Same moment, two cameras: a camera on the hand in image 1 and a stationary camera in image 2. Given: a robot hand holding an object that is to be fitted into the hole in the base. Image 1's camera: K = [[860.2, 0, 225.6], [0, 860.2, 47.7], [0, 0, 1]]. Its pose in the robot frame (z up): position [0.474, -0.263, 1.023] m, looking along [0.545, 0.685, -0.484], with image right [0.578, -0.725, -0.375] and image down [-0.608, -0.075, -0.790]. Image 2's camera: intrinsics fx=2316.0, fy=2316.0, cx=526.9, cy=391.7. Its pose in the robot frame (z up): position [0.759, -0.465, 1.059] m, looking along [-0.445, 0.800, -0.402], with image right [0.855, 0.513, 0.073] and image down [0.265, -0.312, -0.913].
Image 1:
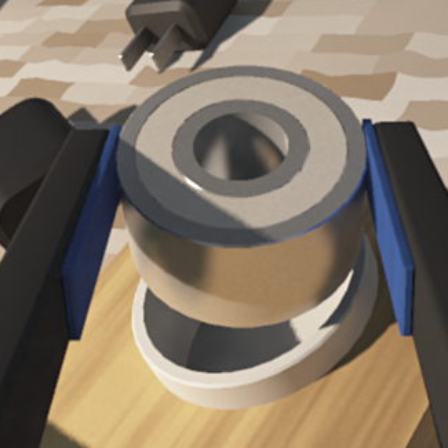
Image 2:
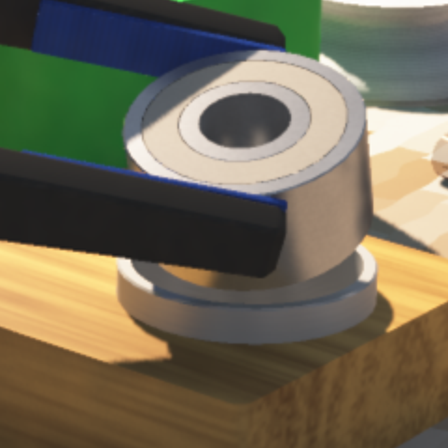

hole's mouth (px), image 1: (245, 274)
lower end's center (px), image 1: (245, 225)
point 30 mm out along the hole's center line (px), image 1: (177, 150)
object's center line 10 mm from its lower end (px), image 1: (242, 186)
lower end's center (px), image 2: (256, 213)
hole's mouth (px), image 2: (248, 260)
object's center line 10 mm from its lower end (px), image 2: (250, 166)
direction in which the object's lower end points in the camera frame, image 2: [0.01, 0.72, 0.69]
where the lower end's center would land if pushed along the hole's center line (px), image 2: (254, 268)
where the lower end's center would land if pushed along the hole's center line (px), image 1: (265, 264)
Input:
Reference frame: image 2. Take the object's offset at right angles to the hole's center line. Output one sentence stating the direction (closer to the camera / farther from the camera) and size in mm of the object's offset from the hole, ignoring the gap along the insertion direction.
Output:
The object is 4 mm closer to the camera.
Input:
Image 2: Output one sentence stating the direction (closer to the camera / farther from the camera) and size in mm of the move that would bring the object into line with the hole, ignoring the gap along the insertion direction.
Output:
Move it 4 mm farther from the camera.
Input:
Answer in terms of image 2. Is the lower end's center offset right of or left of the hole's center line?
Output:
right
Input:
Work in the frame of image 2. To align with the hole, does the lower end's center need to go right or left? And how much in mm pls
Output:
1 mm left
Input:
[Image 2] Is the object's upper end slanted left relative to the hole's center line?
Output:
yes
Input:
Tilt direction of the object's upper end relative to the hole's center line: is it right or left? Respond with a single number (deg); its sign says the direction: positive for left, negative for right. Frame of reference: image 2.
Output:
7
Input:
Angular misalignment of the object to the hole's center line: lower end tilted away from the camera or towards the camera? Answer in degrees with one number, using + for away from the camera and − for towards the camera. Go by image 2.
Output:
19
